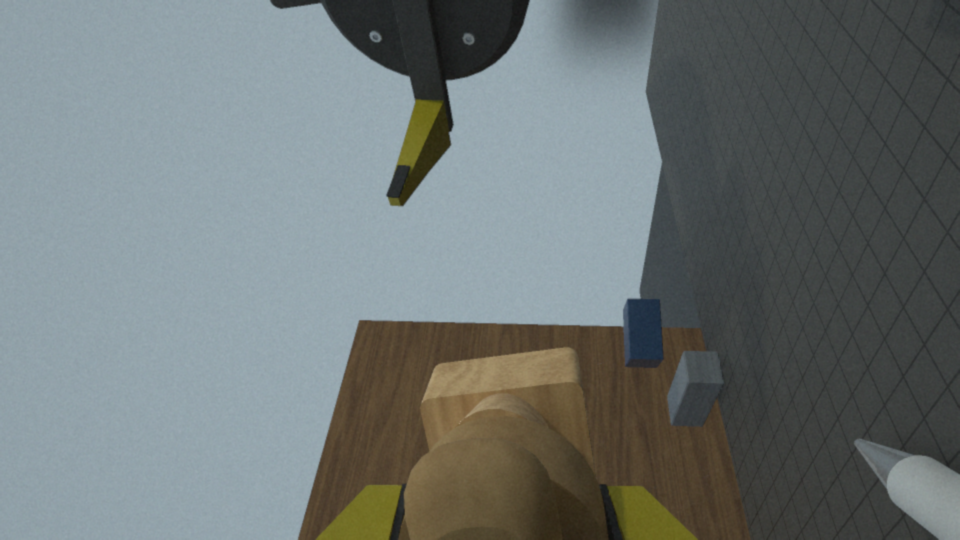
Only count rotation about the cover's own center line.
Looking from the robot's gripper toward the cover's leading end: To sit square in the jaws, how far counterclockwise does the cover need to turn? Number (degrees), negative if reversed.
-10

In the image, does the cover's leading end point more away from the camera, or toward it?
Away

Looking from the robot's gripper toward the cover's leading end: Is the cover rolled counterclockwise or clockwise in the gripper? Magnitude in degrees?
Counterclockwise, 10°
